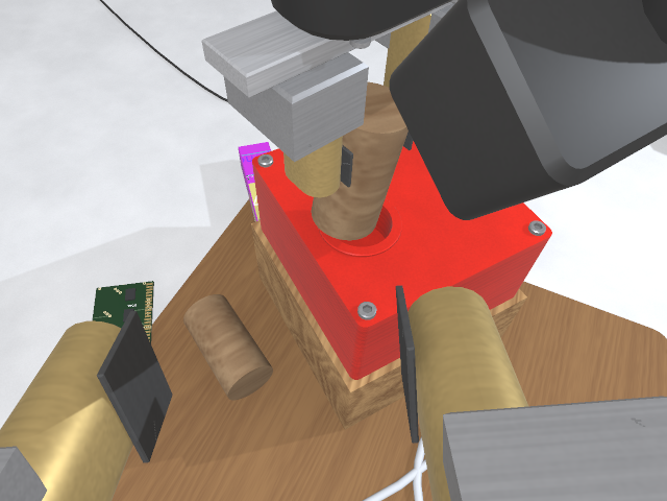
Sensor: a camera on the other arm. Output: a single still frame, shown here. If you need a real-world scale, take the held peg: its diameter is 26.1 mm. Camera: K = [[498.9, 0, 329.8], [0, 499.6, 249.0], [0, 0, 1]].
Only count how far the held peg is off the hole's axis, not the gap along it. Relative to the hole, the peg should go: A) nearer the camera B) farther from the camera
B
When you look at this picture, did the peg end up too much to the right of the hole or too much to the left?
left
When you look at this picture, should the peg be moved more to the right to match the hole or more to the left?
right
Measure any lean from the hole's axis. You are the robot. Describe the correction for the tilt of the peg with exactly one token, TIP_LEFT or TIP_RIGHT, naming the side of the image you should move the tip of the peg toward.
TIP_RIGHT
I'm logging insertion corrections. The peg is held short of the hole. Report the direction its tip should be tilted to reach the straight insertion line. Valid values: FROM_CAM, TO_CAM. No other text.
FROM_CAM
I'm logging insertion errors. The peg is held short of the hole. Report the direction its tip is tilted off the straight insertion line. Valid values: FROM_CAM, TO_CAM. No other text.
TO_CAM
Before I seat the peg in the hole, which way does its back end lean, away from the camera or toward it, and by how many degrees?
Away from the camera, by 2 degrees.
